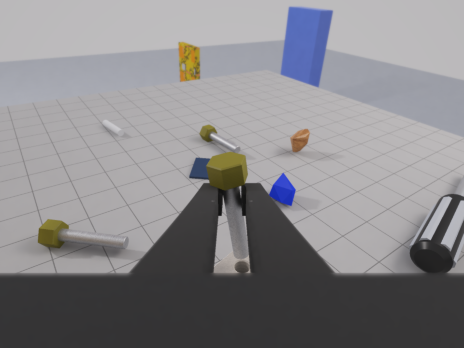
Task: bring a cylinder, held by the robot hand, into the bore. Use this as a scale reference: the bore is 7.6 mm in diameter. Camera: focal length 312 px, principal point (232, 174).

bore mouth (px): (242, 266)
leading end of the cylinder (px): (241, 254)
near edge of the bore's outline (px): (241, 272)
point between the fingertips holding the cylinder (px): (231, 192)
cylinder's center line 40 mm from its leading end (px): (229, 179)
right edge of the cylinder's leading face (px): (248, 253)
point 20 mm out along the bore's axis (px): (244, 235)
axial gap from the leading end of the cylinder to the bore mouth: 0.81 cm
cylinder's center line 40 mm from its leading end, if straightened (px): (247, 183)
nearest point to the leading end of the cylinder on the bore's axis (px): (243, 254)
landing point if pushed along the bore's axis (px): (240, 266)
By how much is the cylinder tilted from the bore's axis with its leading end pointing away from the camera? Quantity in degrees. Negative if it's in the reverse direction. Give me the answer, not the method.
-3.4
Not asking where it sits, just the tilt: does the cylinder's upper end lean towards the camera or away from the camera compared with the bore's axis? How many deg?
away, 3.4 deg
